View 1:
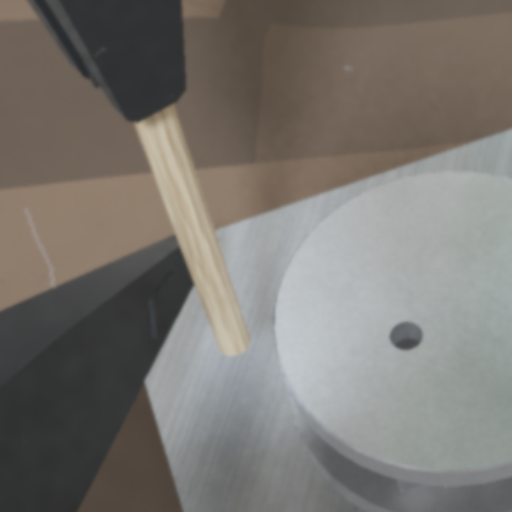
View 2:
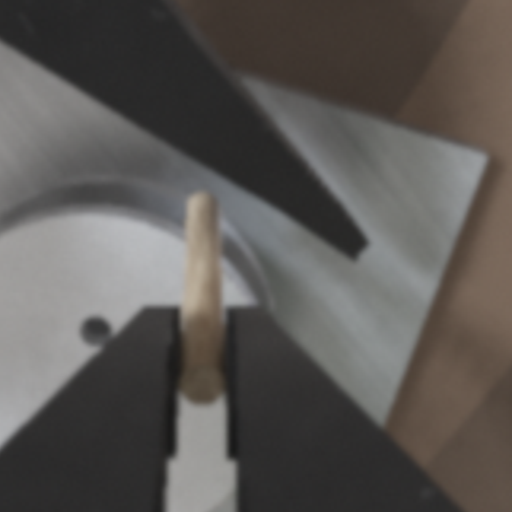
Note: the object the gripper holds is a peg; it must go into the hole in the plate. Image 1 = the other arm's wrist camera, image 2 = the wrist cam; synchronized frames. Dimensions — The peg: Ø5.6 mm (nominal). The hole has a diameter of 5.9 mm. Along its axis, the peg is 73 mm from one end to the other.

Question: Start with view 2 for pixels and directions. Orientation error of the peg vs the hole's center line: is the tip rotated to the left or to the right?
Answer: Left

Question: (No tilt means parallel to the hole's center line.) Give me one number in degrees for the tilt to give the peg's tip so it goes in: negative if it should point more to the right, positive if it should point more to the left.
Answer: -4°

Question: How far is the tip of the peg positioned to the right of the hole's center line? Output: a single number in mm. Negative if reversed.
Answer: 11.5

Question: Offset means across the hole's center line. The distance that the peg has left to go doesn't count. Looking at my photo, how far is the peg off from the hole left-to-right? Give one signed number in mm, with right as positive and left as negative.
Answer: +11.5 mm

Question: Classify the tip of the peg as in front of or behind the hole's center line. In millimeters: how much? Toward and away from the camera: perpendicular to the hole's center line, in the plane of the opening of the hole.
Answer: 27.3 mm in front

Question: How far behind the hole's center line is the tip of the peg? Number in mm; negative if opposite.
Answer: -27.3
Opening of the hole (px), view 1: [406, 335]
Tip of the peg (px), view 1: [234, 342]
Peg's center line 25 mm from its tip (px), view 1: [201, 249]
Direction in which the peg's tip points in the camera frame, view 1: [0.02, 0.67, 0.74]
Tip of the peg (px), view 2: [203, 208]
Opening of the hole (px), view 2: [96, 331]
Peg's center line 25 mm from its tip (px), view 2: [203, 256]
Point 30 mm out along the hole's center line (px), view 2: [70, 401]
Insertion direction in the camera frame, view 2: [0.06, -0.31, 0.95]
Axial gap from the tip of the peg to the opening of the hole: 0.3 mm
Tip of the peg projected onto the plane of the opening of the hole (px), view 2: [203, 207]
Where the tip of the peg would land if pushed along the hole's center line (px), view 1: [234, 343]

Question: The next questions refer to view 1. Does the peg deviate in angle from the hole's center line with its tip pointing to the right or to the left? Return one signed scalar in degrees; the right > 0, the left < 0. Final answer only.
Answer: 1

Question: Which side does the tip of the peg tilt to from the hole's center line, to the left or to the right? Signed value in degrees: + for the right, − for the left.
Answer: 1

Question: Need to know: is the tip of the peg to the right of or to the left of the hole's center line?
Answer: Left

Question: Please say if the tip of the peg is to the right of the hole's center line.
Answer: No
